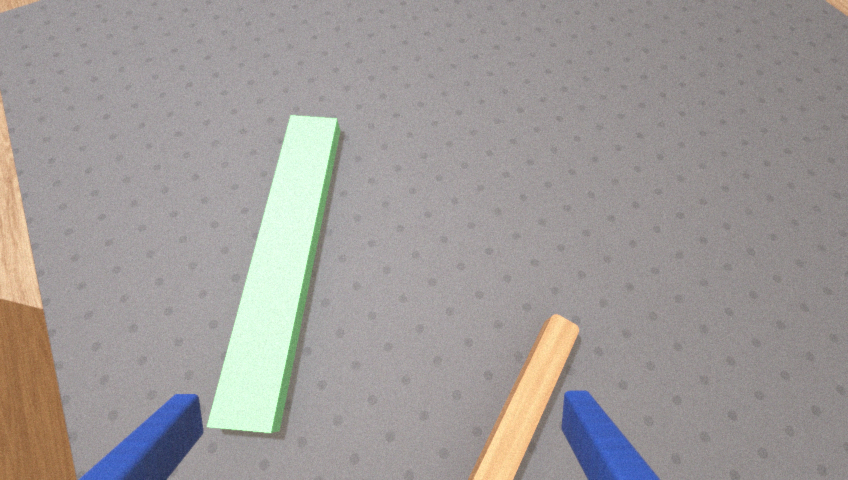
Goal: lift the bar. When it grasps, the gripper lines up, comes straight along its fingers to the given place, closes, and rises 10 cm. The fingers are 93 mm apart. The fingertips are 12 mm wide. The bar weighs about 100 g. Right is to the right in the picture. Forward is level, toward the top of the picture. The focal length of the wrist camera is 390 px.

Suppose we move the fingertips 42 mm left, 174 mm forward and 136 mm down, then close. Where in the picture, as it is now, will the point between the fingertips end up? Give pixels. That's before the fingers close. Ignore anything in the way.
[352, 155]

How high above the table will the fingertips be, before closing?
11 mm

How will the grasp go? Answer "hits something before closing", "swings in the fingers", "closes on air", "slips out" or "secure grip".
hits something before closing
